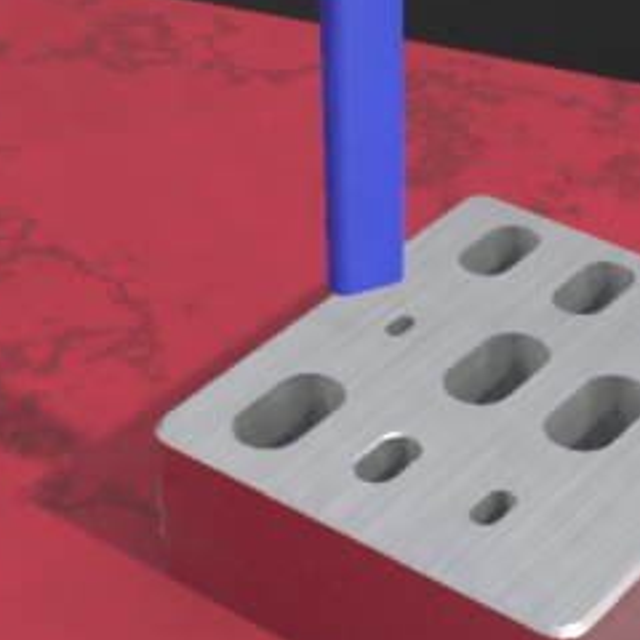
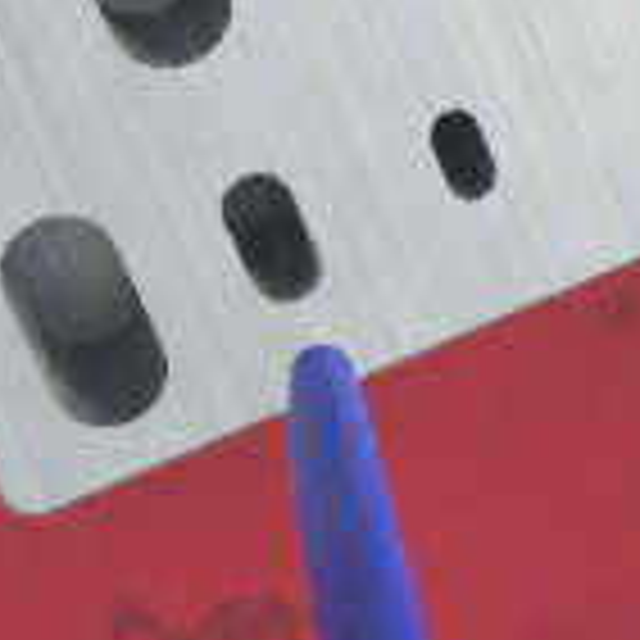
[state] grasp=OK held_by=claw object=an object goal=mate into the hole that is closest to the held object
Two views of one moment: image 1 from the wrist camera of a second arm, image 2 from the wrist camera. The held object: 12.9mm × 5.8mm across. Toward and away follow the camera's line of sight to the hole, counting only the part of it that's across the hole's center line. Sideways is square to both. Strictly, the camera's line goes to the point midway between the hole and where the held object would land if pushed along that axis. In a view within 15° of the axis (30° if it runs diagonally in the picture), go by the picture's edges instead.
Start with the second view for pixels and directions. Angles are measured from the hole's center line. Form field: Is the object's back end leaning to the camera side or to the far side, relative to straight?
The back end leans 3° to the camera side.
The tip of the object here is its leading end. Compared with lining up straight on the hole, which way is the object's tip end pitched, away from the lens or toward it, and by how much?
Away from the lens, 3°
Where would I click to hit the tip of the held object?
(320, 411)
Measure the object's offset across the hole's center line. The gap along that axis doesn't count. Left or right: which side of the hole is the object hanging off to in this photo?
left
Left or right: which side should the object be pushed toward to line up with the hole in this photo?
right
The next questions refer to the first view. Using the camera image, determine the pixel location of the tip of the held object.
(365, 282)
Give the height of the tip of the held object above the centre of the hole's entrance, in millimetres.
35.9
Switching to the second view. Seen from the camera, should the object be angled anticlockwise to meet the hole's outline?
Yes
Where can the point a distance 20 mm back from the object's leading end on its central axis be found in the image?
(339, 499)
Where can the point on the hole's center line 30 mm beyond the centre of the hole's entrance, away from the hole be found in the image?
(325, 337)
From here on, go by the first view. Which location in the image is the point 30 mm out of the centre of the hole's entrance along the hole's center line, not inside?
(395, 310)
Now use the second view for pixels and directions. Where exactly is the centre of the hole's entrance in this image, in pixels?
(271, 240)
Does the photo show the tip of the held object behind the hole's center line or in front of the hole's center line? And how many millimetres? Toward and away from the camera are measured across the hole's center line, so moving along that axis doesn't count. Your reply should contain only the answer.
3.7 mm behind
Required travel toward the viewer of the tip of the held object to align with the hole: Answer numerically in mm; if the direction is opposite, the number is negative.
3.7
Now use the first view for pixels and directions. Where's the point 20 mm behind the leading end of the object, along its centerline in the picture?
(363, 163)
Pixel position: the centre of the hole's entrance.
(388, 457)
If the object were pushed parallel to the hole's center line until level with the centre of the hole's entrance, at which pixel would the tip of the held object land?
(358, 461)
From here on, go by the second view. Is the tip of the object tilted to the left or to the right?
The tip is tilted to the right.
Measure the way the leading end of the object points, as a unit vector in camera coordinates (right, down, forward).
[0.11, -0.28, 0.95]
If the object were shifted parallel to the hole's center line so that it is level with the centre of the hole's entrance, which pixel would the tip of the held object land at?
(256, 284)
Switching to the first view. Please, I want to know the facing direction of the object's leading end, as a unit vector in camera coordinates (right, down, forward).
[0.04, 0.81, 0.59]
